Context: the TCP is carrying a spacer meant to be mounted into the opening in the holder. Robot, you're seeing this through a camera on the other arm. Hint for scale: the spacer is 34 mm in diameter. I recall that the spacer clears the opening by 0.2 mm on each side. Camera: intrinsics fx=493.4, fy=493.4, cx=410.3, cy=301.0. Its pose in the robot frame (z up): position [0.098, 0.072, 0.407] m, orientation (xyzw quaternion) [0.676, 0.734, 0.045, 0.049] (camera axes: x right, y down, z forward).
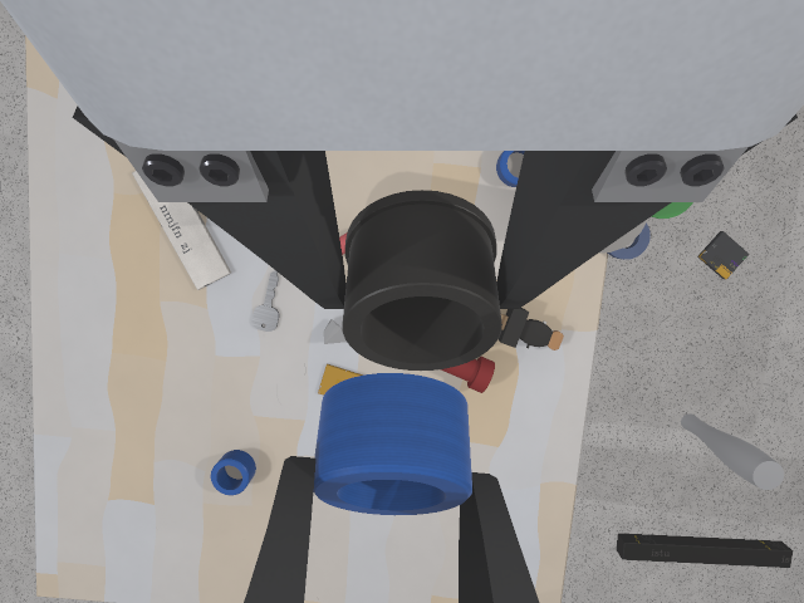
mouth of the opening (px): [422, 333]
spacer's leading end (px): [395, 407]
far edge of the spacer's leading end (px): [396, 435]
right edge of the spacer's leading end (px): [467, 408]
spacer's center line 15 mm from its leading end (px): [392, 472]
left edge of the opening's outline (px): [360, 333]
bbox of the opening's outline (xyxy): [360, 296, 483, 363]
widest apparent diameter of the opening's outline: 124 px
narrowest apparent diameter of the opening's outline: 67 px
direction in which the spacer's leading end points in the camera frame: [0.02, -0.80, 0.60]
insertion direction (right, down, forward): [0.00, -0.80, 0.59]
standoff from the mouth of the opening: 26 mm
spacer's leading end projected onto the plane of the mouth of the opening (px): [396, 317]

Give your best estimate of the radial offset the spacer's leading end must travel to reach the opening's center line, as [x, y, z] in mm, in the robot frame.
[4.9, 7.2, -5.7]

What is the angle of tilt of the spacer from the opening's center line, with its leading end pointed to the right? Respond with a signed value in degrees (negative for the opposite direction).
0.9

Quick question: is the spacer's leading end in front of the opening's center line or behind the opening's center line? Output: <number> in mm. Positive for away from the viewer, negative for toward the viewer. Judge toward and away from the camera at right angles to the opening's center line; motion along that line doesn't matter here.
-8

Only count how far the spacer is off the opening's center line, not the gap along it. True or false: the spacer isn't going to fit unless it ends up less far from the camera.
False

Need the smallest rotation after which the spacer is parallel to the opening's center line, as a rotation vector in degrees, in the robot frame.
[-1, 0, 1]

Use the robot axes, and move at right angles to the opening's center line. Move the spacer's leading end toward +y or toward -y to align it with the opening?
+y
